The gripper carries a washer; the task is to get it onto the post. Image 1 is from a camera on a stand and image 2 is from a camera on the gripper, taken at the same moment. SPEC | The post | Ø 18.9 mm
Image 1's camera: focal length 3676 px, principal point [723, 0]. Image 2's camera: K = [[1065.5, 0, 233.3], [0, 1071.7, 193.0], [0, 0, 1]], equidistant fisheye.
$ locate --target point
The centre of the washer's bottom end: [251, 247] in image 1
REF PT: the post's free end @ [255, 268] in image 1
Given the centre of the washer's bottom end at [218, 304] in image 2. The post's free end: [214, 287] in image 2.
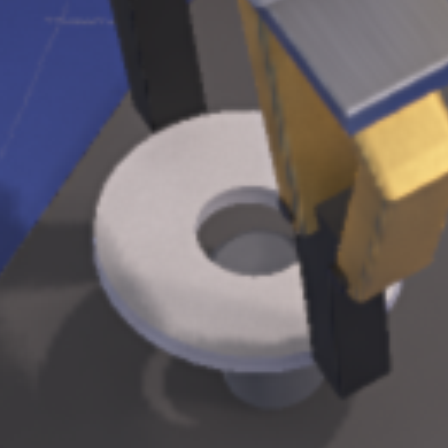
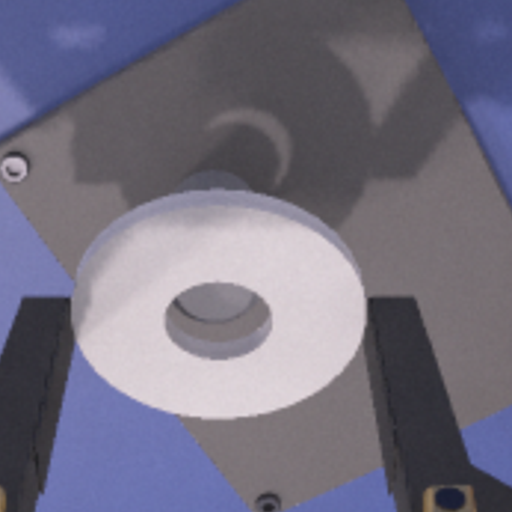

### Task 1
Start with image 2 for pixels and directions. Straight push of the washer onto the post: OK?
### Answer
No. Swing the washer's back end 12° toward the camera, pivoting on its leading end. Move the washer 1 mm left. Then push it straight on.
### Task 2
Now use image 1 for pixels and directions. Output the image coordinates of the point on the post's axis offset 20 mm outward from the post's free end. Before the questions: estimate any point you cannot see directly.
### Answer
[241, 205]
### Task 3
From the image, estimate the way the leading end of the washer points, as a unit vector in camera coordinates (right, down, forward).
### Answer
[-0.16, 0.66, 0.73]
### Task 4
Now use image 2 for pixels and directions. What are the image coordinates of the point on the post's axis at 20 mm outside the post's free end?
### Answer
[215, 347]
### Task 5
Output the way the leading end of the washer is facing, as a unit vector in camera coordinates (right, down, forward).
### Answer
[-0.01, -0.61, 0.79]
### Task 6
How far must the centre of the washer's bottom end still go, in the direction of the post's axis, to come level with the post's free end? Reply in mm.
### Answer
6 mm
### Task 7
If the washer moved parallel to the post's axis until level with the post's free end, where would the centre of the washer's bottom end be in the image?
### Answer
[218, 288]
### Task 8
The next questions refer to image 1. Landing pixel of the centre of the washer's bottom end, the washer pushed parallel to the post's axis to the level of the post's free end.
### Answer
[255, 264]
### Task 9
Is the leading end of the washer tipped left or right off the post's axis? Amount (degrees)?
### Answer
Left, 11°
